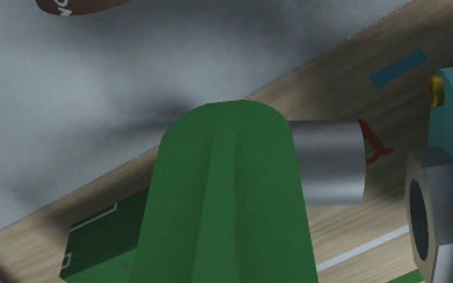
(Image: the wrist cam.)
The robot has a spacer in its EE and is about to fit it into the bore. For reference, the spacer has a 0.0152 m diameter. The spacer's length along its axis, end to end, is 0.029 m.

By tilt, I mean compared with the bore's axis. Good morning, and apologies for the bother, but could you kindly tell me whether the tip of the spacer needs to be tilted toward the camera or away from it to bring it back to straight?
Toward
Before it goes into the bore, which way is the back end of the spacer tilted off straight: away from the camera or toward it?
The back end is tilted 7° toward the camera.
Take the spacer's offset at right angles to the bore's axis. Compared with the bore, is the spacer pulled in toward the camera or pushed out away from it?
Pulled in
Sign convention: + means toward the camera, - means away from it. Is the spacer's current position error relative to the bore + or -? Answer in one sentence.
The error is +.
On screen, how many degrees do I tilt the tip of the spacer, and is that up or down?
5°, up
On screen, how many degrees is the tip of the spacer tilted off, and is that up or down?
5°, down
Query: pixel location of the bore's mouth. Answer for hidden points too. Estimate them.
[418, 219]
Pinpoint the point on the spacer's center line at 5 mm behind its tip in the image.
[327, 163]
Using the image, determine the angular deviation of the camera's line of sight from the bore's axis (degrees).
79
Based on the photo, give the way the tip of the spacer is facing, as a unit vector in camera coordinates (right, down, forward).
[1.00, 0.00, 0.03]
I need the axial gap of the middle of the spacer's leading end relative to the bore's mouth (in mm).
11.9
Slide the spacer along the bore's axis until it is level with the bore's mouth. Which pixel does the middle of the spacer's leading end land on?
[421, 152]
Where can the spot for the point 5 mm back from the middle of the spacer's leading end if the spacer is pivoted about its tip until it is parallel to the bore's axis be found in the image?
[327, 165]
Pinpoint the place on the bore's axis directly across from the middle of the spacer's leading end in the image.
[357, 228]
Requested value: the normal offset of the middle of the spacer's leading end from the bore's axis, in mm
15.9
